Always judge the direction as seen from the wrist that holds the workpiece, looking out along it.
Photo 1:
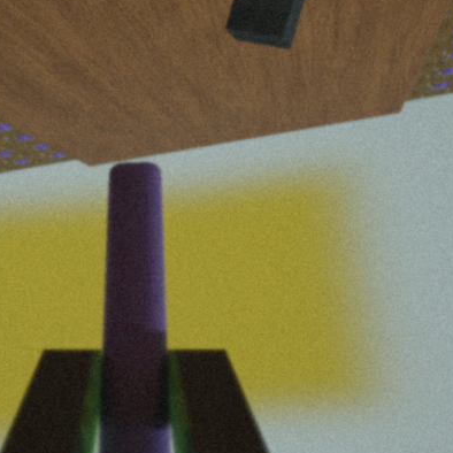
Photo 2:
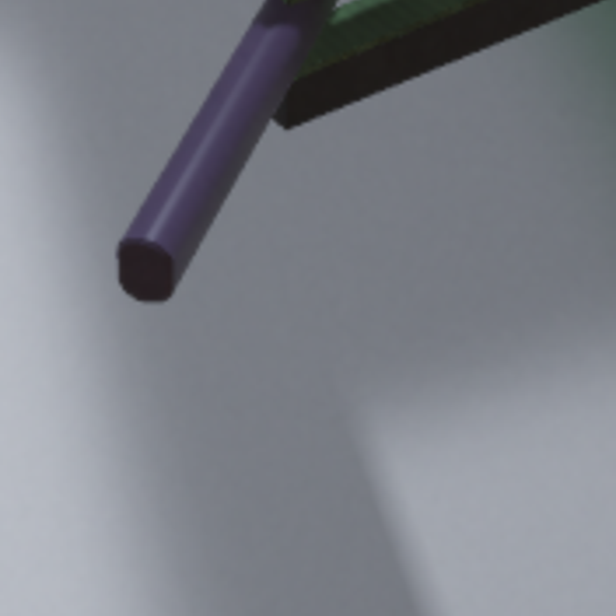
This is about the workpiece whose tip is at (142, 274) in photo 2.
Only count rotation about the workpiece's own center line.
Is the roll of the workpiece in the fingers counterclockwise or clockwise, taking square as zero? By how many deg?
counterclockwise, 3°
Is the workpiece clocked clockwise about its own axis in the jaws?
no
